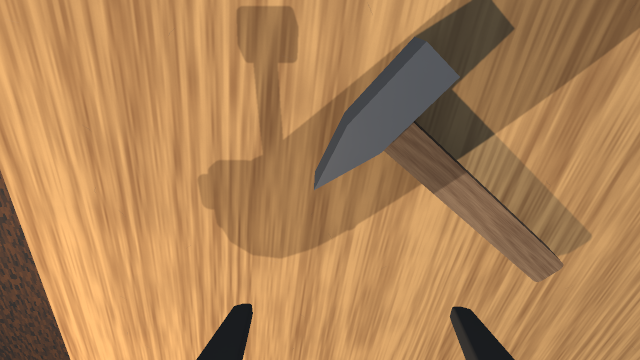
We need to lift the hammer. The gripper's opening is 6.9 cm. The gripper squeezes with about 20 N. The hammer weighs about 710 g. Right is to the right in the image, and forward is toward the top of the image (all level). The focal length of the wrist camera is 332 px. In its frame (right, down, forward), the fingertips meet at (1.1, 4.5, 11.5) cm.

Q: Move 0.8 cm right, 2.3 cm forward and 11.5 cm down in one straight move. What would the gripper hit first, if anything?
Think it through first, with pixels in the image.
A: Path of the gripper's tip: (351, 310) to (354, 133)
Height above the table: 15.4 cm to 3.9 cm
Nothing is in the way.
Answer: Nothing
